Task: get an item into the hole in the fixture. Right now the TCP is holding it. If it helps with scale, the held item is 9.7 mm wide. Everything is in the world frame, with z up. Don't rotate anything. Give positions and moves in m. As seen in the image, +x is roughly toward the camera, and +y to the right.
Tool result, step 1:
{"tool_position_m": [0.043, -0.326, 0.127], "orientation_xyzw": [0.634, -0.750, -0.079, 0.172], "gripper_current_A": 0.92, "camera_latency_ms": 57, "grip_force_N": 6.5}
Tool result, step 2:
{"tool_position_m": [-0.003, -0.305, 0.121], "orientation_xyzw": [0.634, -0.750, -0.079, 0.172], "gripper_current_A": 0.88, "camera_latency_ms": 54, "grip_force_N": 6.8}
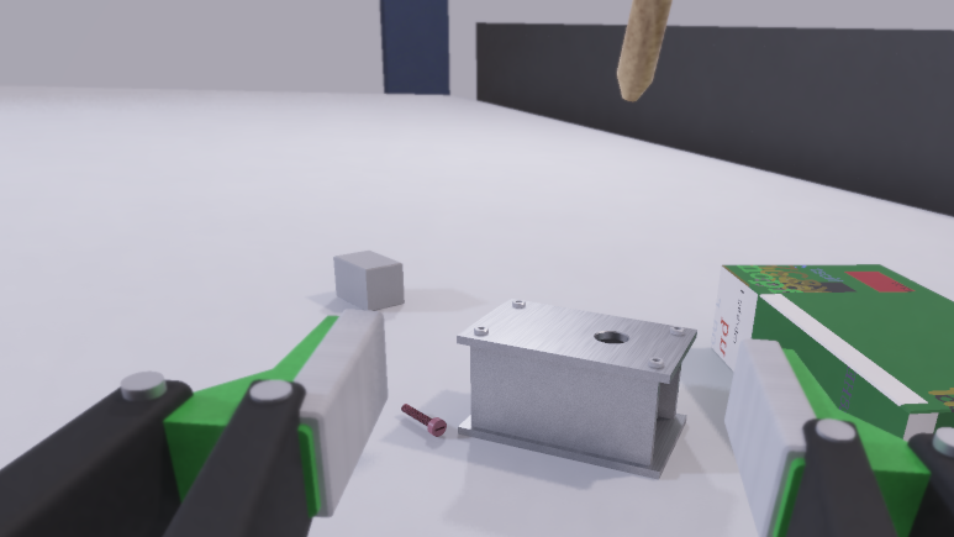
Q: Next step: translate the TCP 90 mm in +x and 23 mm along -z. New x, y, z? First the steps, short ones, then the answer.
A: Now at [-0.003, -0.305, 0.121]
Move by [0.090, 0.000, -0.023]
x: -0.003 + 0.090 = 0.087
y: -0.305 + 0.000 = -0.305
z: 0.121 - 0.023 = 0.098
=> [0.087, -0.305, 0.098]
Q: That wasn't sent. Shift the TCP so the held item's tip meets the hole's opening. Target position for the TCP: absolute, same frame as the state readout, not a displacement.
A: [-0.003, -0.305, 0.051]
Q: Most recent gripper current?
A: 0.88 A
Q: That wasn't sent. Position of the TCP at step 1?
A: [0.043, -0.326, 0.127]
